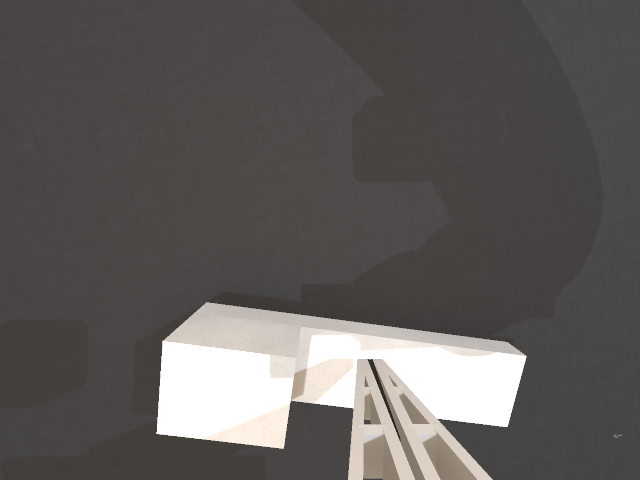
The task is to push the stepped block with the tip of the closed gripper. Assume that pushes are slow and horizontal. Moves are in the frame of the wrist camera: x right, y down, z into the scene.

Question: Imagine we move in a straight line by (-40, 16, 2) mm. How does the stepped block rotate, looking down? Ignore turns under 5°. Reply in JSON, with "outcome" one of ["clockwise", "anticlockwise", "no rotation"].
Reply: {"outcome": "no rotation"}

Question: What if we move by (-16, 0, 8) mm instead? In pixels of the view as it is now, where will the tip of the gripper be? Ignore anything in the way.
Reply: (329, 355)

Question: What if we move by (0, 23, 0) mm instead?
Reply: (369, 420)

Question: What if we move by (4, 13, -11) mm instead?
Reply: (386, 413)
